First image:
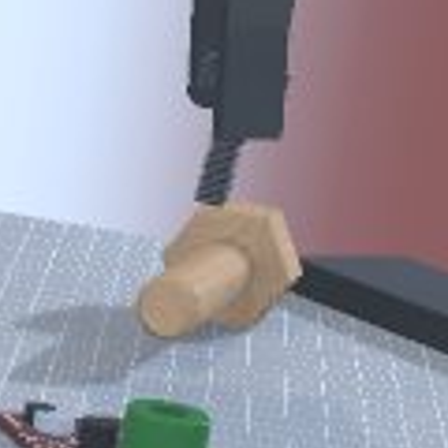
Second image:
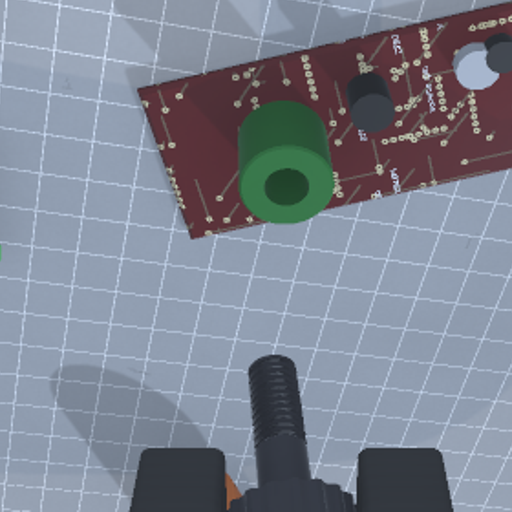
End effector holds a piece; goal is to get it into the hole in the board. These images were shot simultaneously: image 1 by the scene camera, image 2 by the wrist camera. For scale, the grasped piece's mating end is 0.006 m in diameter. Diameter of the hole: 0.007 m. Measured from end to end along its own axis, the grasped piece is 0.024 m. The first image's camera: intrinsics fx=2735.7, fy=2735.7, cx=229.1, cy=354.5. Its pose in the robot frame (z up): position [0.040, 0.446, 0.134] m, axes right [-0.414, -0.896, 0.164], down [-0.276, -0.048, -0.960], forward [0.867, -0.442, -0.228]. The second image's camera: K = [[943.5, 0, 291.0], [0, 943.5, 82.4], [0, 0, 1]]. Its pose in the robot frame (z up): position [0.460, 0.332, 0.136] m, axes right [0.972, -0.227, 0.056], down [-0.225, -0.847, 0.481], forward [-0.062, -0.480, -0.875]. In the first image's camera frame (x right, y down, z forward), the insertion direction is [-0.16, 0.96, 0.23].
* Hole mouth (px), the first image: (169, 411)
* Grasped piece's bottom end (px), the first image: (209, 203)
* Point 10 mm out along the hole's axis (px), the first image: (178, 354)
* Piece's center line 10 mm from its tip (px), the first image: (226, 145)
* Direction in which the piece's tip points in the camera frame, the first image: [-0.27, 0.95, 0.14]
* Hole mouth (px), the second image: (286, 187)
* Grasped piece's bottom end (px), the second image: (271, 369)
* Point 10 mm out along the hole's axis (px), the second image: (290, 227)
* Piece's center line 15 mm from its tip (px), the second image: (285, 484)
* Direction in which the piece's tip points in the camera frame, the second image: [-0.11, -0.58, 0.80]
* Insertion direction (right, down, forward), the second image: [-0.06, -0.48, 0.87]
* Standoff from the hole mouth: 37.3 mm
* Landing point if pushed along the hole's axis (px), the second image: (262, 189)
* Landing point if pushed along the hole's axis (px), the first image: (174, 417)
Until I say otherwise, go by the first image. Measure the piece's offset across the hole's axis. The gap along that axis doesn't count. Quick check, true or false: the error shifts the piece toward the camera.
True
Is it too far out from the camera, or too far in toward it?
Too far in toward the camera, 3.6 mm.
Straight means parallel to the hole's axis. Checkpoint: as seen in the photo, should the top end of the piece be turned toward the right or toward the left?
left
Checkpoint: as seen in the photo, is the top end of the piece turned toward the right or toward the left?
right
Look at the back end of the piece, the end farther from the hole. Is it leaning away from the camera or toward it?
Away
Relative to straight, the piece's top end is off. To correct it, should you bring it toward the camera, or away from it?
toward
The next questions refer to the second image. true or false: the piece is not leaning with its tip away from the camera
true
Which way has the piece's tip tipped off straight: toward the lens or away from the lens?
Toward the lens, by 7°.
